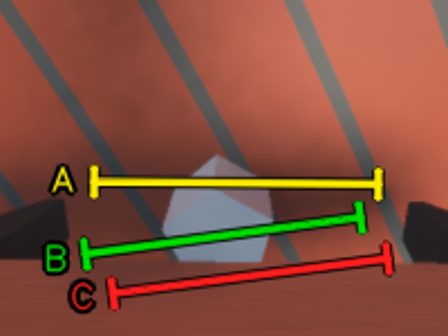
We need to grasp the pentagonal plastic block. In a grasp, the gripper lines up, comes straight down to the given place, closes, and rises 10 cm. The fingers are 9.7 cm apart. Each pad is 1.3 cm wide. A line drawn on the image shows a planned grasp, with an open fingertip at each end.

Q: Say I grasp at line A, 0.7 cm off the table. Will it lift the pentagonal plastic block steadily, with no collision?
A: Yes.
